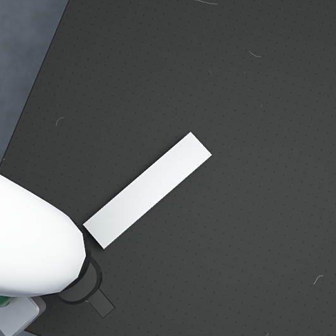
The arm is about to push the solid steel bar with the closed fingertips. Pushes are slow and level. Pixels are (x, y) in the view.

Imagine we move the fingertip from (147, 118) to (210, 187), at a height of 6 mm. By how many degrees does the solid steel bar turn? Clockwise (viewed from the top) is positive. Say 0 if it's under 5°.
39
